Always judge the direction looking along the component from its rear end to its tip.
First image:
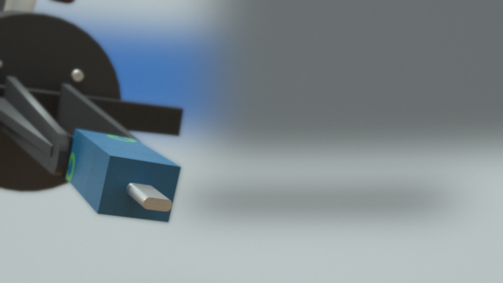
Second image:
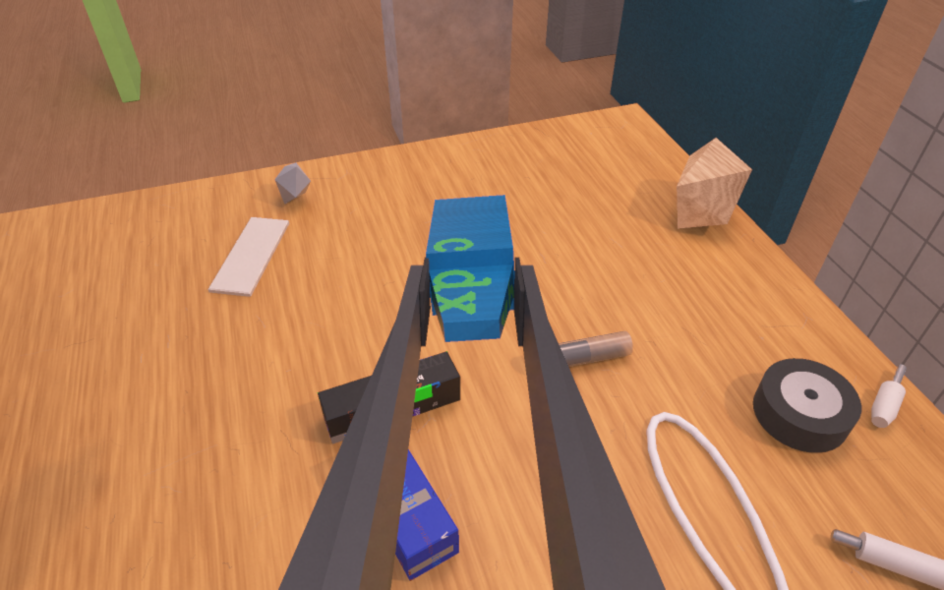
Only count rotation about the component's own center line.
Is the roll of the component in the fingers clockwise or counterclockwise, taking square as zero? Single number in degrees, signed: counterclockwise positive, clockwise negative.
4
